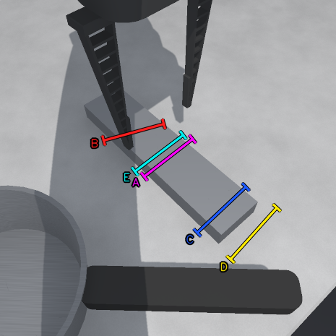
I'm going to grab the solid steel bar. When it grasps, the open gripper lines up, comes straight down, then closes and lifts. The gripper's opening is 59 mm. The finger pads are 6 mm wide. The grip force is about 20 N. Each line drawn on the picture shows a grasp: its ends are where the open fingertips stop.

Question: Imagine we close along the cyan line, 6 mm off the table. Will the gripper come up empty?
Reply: No
